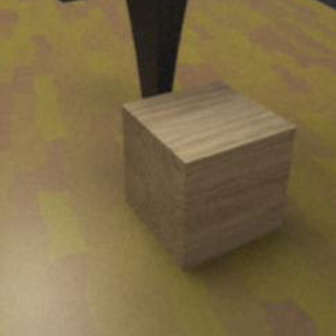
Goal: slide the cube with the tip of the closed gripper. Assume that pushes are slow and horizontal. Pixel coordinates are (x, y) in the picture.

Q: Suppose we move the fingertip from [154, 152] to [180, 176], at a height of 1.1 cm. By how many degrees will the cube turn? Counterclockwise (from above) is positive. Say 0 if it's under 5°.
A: 0
